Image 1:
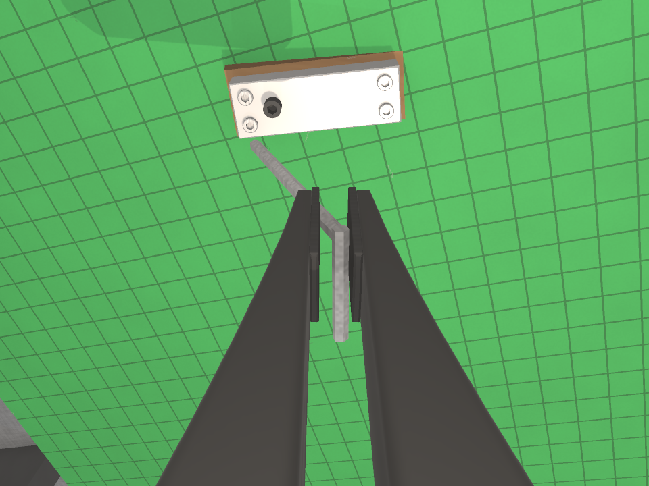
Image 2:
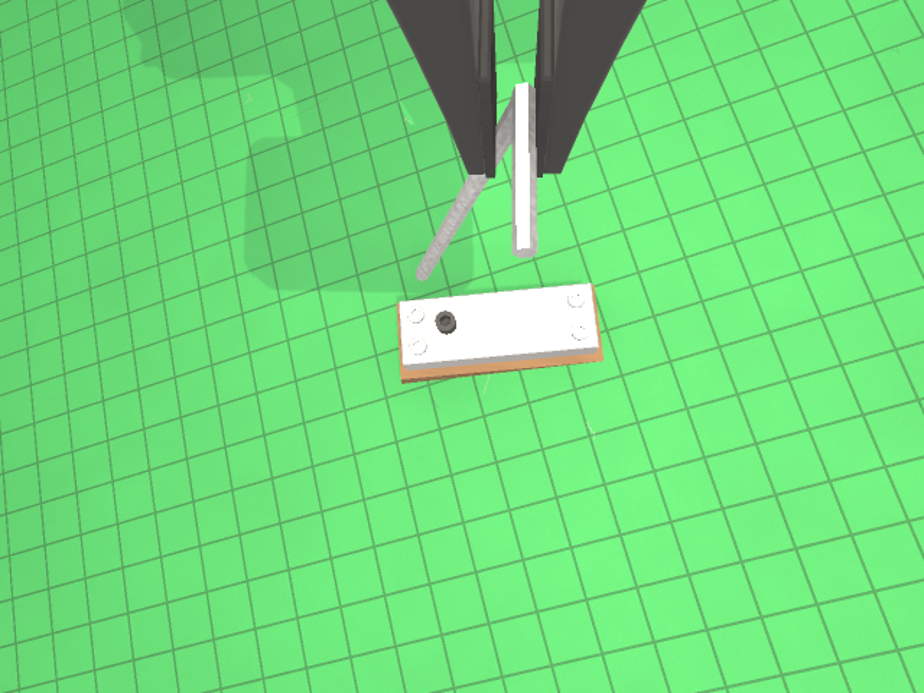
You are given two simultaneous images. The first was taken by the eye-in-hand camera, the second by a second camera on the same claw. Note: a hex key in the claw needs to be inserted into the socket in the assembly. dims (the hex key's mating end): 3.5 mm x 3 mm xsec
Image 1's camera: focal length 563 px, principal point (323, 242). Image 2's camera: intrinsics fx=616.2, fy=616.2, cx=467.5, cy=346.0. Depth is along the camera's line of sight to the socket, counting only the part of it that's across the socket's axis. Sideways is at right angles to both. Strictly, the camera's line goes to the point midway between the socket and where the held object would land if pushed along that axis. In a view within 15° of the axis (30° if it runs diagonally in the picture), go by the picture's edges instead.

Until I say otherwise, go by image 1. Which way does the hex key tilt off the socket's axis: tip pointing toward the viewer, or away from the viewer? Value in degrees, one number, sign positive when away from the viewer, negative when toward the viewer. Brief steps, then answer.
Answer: Tip at (254, 144)
50 mm back along its center line: (308, 202)
If it were straight, that would be at (230, 223)
The difference has a component of 35.3 px toward the viewer
At about 3.93 px/mm, that's 35.3 / 3.93 = 9.0 mm
Its back end leans asin(9.0 / 50) = 10° that way, so its tip points away from the viewer
Answer: 10
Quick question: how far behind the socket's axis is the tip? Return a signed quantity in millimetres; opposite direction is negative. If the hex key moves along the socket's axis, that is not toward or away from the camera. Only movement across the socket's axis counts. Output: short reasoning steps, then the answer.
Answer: Image 1: tip at (254, 144), socket at (272, 109)
Image 2: tip at (421, 275), socket at (445, 320)
Let g be the gap along the axis, d the offset away from image 1's camera, and s the offset to the right in image 1
s ≈ -2.1 mm
In image 1 it looks 11.4 mm out along the axis: 0.3 g + 0.95 d + 0.02 s = 11.4
In image 2 it looks 12.7 mm out along the axis: 0.27 g - 0.71 d - 0.65 s = 12.7
Solving: g = 40.2 mm, d = -0.7 mm
Answer: -0.7
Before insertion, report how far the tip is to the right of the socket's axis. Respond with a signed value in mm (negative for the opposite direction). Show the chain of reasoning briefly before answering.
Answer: Tip at (254, 144), socket at (272, 109)
Gap along the axis ≈ 40.0 mm
Pushed straight in, it lands at (266, 105)
Its miss has a component of 6.0 px to the left
Scale that way ≈ 2.79 px/mm
Offset = 6.0 / 2.79 = 2.2 mm
Answer: -2.2
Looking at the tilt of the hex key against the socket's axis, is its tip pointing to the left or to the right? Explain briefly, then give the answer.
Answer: Tip at (254, 144)
50 mm back along its center line: (308, 202)
If it were straight, that would be at (230, 223)
The difference has a component of 68.7 px to the right
At about 4.46 px/mm, that's 68.7 / 4.46 = 15.4 mm
Its back end leans asin(15.4 / 50) = 18° that way, so its tip points to the left
Answer: Left
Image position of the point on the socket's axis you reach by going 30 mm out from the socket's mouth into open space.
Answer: (264, 137)
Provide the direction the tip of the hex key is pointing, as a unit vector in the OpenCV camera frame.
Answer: [-0.35, -0.41, 0.84]
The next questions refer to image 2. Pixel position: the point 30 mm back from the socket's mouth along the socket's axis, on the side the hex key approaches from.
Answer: (433, 292)
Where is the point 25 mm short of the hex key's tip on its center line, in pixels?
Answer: (446, 231)
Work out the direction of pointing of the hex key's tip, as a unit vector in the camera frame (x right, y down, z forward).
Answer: [-0.29, 0.26, 0.92]
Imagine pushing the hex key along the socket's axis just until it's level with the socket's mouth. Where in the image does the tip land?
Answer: (439, 316)
